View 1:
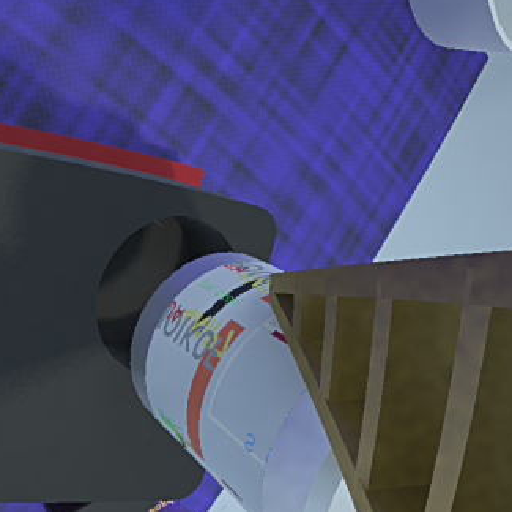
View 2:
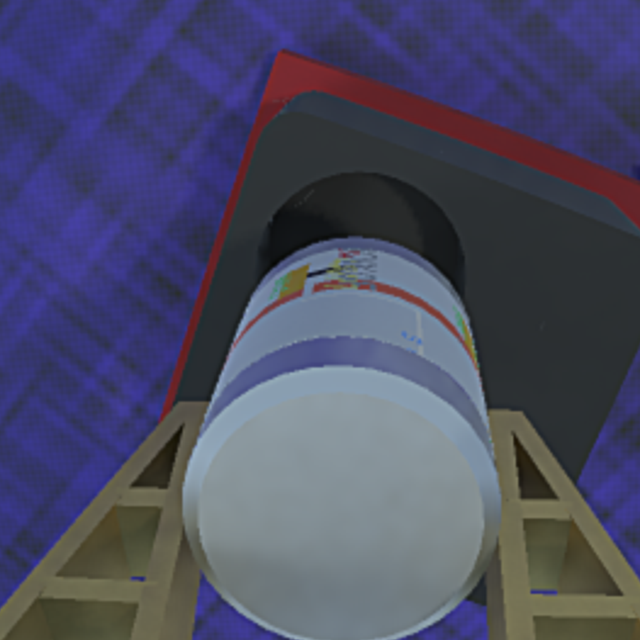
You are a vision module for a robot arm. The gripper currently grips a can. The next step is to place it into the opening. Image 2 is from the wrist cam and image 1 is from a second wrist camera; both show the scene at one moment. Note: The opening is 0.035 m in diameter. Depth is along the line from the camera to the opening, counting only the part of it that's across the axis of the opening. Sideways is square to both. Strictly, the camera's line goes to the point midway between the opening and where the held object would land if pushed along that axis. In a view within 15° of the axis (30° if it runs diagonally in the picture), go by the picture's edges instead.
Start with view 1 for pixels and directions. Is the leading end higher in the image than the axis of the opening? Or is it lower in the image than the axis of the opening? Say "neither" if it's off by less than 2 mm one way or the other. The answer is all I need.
Lower

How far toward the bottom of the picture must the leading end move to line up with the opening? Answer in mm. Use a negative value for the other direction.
-3

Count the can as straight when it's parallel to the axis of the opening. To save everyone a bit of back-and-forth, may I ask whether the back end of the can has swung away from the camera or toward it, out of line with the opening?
Toward

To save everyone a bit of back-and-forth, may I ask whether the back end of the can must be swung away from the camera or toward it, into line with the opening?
Away

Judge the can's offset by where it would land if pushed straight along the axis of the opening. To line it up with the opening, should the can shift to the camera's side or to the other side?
the other side

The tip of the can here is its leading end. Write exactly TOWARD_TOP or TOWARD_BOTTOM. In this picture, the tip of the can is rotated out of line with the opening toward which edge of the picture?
TOWARD_TOP

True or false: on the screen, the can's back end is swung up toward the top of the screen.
False
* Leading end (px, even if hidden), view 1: [210, 340]
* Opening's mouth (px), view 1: [171, 298]
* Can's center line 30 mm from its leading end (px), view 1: [309, 412]
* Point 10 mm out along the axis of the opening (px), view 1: [197, 313]
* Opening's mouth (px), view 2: [360, 276]
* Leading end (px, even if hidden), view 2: [356, 345]
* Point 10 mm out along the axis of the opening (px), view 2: [358, 291]
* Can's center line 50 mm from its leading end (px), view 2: [341, 507]
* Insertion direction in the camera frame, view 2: [0.05, -0.41, 0.91]
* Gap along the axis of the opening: 23 mm
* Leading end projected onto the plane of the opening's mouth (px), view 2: [360, 304]
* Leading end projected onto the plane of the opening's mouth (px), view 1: [151, 303]

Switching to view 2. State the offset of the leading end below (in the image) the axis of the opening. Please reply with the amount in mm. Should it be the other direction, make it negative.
+5

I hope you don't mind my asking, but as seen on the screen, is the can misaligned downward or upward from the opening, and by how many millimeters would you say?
Downward, 5 mm
